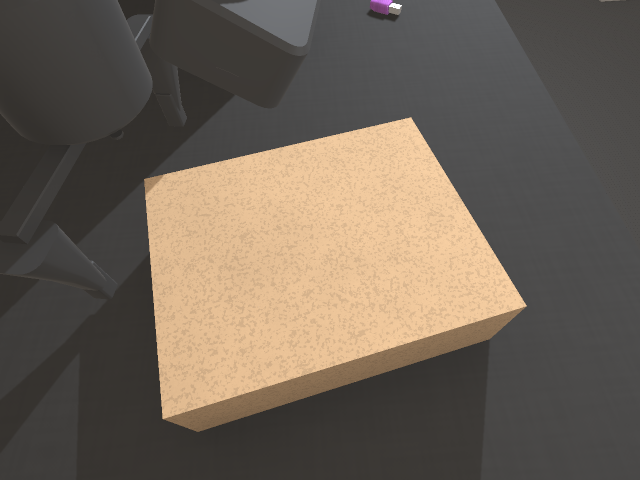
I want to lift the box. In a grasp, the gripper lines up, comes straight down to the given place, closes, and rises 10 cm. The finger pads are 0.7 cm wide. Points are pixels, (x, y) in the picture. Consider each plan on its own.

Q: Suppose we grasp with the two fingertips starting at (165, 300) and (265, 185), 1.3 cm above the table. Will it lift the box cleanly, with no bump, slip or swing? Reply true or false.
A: false

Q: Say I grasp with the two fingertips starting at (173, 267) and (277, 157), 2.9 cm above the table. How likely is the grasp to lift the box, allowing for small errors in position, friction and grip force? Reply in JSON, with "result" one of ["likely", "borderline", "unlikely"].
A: {"result": "unlikely"}
